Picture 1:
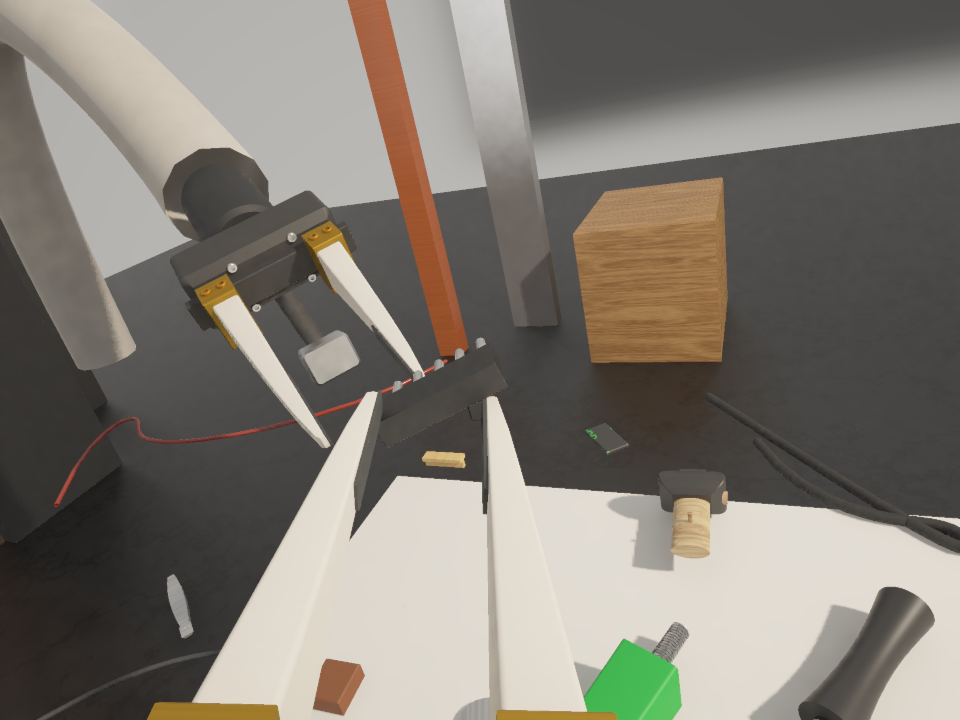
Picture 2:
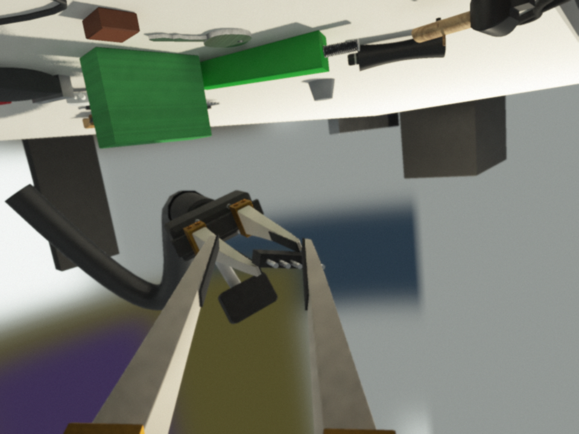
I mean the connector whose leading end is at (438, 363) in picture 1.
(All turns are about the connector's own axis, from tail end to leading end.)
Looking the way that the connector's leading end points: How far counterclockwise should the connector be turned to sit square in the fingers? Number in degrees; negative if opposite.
-30.6
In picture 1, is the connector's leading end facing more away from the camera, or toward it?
away
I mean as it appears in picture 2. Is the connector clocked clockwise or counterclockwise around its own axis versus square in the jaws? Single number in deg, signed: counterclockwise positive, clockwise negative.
-30.6
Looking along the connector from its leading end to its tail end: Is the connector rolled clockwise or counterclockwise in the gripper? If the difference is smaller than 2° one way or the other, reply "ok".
clockwise
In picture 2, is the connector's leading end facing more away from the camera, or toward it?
toward
